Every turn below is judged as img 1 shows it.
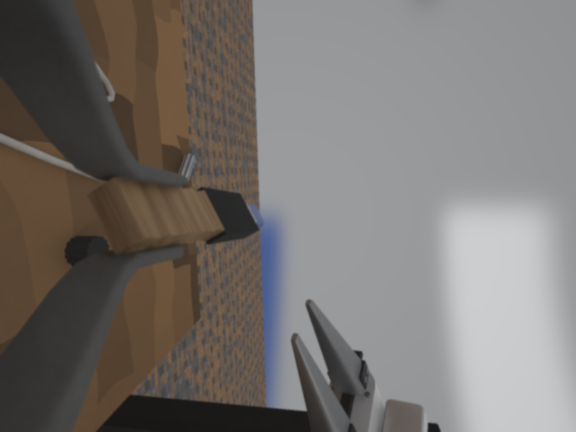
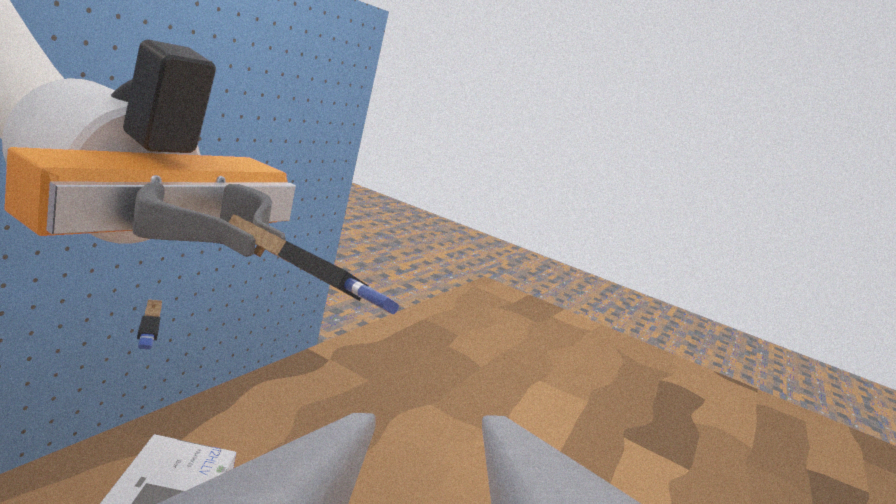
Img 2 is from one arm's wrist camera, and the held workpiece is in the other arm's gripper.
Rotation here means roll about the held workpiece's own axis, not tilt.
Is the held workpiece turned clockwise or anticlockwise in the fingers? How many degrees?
anticlockwise, 29°

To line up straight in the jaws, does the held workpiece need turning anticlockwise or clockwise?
clockwise
